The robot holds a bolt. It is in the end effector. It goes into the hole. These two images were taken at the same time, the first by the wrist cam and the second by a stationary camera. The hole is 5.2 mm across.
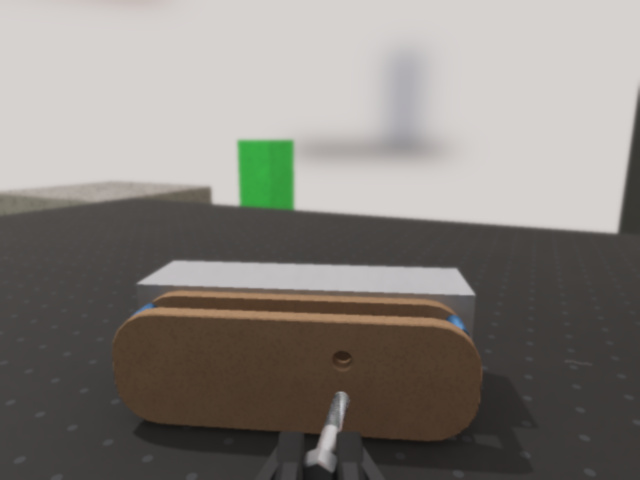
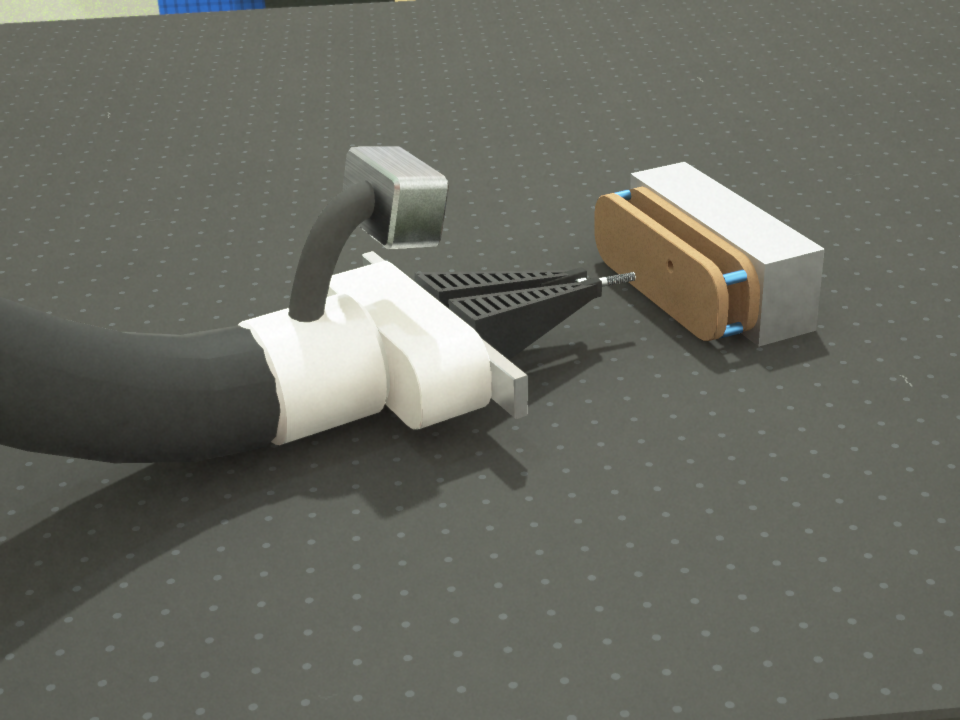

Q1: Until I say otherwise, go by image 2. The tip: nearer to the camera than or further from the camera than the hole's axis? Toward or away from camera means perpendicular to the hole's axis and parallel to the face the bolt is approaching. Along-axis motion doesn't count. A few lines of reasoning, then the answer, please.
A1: Image 2: tip at (633, 276), hole at (669, 266)
Image 1: tip at (341, 398), hole at (342, 361)
Let g be the gap along the axis, d the offset away from image 2's camera, and s the offset downward in image 2
s ≈ 0.5 mm
In image 2 it looks 16.1 mm out along the axis: 0.88 g + 0.48 d = 16.1
In image 1 it looks 0.9 mm across the axis (right is positive): -0.81 d + 0.59 s = 0.9
Solving: g = 18.7 mm, d = -0.7 mm
Answer: Nearer
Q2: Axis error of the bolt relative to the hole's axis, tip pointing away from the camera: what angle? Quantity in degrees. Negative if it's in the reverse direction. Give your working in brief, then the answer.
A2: Tip at (633, 276)
10 mm back along its center line: (612, 280)
If it were straight, that would be at (613, 281)
The difference has a component of 1.0 px further from the camera
At about 1.03 px/mm, that's 1.0 / 1.03 = 1.0 mm
Its rear end leans asin(1.0 / 10) = 6° that way, so its tip points nearer to the camera
Answer: -6
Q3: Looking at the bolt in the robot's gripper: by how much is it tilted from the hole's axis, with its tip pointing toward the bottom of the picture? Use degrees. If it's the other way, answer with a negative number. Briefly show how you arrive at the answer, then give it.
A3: Tip at (633, 276)
10 mm back along its center line: (612, 280)
If it were straight, that would be at (613, 281)
The difference has a component of 1.3 px toward the top of the picture
At about 2.3 px/mm, that's 1.3 / 2.3 = 0.6 mm
Its rear end leans asin(0.6 / 10) = 3° that way, so its tip points toward the bottom of the picture
Answer: 3
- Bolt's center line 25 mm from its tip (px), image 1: (319, 471)
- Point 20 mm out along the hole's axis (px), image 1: (337, 401)
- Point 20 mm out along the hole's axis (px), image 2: (630, 276)
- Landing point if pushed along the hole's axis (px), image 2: (670, 267)
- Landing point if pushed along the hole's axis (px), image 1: (345, 361)
